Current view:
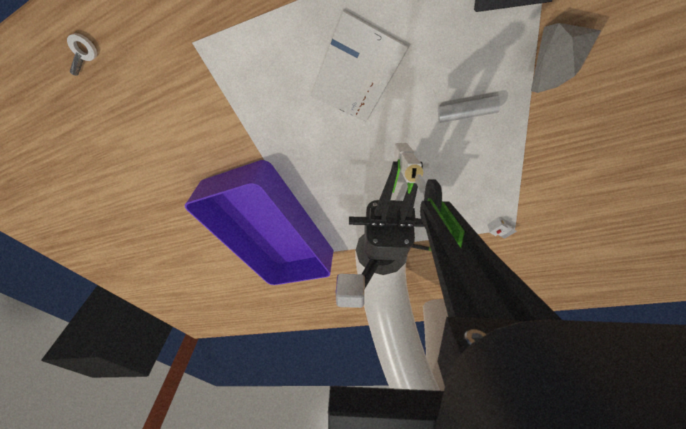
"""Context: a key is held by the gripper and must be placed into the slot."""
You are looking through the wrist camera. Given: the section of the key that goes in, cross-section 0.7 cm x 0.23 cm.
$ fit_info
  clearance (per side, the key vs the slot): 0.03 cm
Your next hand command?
It's lined up and straight, so slide it straight in.

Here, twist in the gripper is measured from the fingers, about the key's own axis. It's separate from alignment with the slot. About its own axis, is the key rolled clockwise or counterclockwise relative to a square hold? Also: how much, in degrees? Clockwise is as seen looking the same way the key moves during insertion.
0°

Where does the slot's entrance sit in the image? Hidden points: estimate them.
(414,173)

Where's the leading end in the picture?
(417,178)

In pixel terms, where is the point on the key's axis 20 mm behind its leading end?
(423,187)

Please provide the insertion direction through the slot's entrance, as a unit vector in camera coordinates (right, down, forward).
[0.04, -0.41, 0.91]

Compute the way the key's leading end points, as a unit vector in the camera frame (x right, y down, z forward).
[0.04, -0.41, 0.91]

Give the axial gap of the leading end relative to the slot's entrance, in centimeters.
1.12

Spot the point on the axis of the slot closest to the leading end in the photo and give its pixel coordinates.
(417,178)

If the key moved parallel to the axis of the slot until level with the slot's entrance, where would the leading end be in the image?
(414,173)
